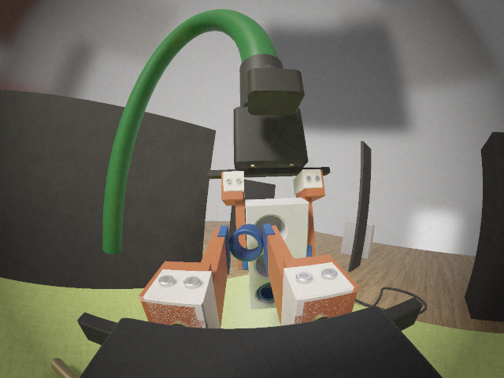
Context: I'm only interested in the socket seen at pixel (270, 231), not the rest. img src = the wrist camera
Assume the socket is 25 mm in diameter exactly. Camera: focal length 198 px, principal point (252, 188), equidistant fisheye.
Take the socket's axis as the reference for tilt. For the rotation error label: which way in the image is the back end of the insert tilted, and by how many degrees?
Left, 9°
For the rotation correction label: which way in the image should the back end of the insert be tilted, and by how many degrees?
Right, 9°
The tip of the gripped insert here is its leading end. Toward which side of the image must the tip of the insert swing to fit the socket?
Left
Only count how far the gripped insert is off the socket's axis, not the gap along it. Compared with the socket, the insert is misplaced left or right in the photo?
Left
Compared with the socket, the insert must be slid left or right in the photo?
Right
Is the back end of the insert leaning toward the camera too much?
Yes
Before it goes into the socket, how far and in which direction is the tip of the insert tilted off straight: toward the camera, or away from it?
7° away from the camera
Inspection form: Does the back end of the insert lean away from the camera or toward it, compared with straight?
The back end leans 7° toward the camera.
